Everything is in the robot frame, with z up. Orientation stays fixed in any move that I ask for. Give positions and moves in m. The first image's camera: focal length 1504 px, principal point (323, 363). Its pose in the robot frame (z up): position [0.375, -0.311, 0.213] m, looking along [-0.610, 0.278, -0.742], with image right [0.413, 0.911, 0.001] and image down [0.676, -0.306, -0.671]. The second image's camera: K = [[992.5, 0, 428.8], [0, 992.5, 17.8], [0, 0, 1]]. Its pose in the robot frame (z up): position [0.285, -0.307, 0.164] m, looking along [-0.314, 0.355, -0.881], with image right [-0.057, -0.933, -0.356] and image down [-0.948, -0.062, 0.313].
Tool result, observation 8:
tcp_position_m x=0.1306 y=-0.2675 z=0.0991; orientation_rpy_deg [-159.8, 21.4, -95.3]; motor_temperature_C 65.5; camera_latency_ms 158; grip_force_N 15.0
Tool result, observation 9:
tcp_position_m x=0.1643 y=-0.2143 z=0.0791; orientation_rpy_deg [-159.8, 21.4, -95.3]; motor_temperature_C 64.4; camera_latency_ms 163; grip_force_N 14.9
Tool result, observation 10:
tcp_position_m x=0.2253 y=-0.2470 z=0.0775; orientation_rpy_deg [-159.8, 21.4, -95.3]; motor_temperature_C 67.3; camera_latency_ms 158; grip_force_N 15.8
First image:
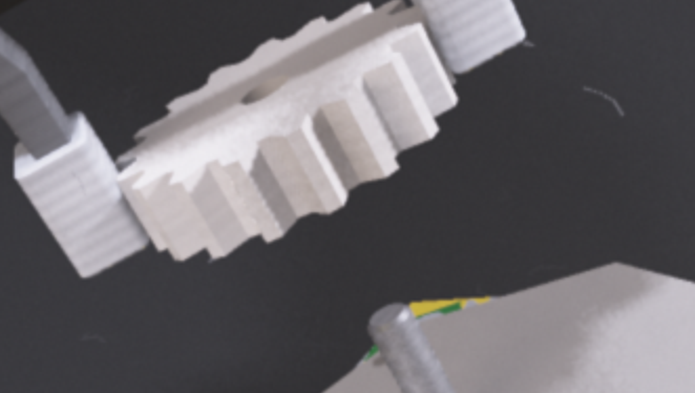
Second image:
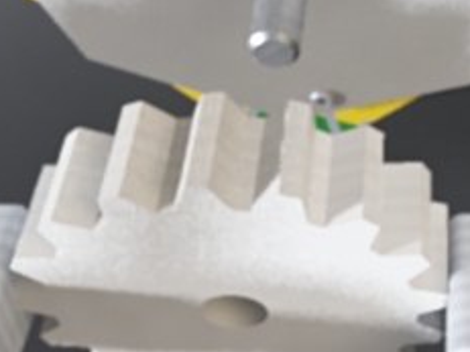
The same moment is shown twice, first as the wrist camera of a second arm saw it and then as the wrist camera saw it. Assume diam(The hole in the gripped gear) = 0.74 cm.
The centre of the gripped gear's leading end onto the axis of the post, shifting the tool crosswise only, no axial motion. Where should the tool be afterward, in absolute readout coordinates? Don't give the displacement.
x=0.2253 y=-0.2470 z=0.0775
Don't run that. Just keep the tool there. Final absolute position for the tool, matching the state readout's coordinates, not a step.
x=0.2253 y=-0.2470 z=0.0775
